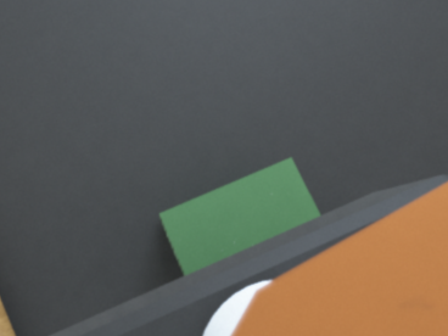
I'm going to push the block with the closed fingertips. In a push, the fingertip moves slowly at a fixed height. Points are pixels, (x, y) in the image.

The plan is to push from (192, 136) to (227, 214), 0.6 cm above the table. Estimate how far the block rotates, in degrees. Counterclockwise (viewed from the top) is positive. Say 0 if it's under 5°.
0
